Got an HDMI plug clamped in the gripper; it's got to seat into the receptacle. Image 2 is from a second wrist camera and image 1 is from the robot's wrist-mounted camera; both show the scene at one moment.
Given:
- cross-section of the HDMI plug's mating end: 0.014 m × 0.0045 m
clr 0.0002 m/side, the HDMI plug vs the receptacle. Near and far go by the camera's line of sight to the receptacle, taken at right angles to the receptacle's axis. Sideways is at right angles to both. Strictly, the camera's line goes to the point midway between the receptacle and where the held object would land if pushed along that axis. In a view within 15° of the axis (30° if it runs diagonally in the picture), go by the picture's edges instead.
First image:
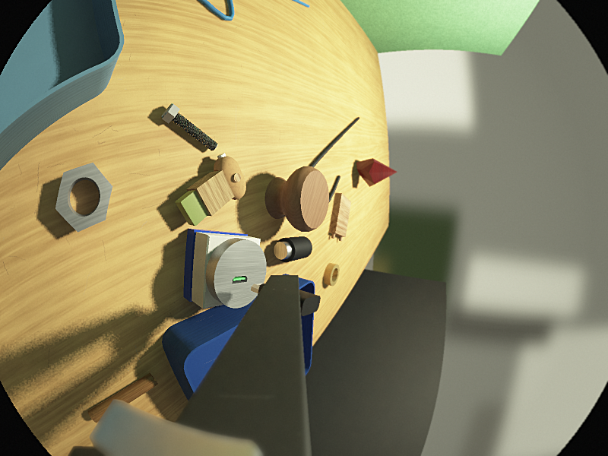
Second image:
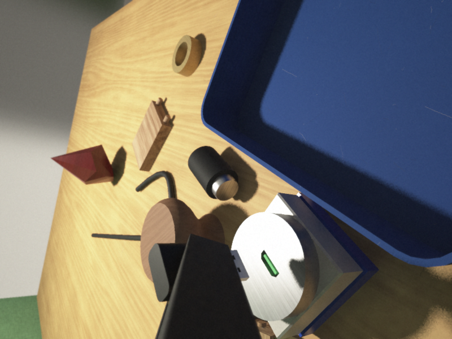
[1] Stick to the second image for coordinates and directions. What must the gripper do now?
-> Roll the HDMI plug 6.0° counterclockwise, as seen from its rear end. Then push it straight in.
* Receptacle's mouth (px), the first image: [240, 279]
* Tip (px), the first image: [258, 286]
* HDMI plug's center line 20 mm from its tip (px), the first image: [282, 295]
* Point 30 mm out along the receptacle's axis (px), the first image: [271, 291]
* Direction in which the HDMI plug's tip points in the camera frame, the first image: [-0.85, -0.11, 0.52]
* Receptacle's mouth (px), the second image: [268, 264]
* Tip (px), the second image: [240, 265]
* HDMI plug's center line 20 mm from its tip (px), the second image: [204, 268]
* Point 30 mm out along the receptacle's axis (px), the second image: [219, 267]
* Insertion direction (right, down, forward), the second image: [0.78, 0.14, 0.61]
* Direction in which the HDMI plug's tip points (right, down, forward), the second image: [0.78, 0.14, 0.61]
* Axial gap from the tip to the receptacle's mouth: 18 mm
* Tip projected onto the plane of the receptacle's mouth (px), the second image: [268, 264]
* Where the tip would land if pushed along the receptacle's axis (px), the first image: [240, 279]
